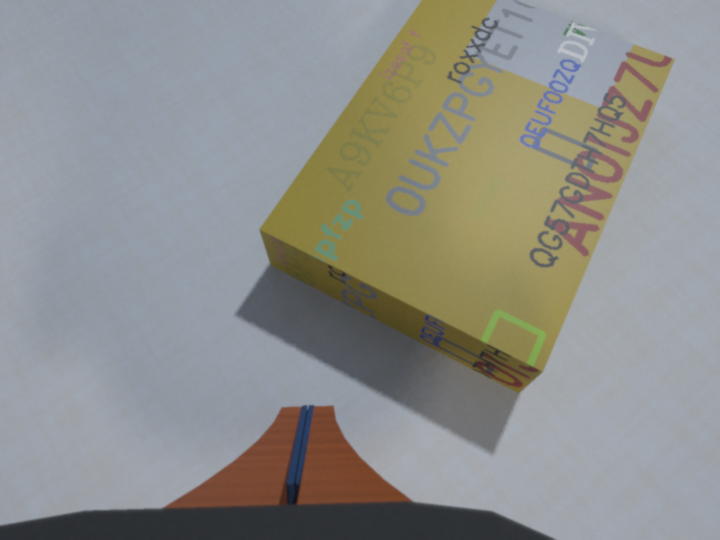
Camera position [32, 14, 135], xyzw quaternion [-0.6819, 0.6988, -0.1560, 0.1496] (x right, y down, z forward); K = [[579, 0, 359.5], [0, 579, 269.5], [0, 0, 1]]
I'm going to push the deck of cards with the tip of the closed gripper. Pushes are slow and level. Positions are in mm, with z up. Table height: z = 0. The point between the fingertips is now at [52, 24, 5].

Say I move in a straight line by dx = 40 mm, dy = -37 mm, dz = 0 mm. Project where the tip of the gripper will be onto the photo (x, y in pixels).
[462, 270]

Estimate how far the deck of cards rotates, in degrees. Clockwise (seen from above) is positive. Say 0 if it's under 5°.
-11
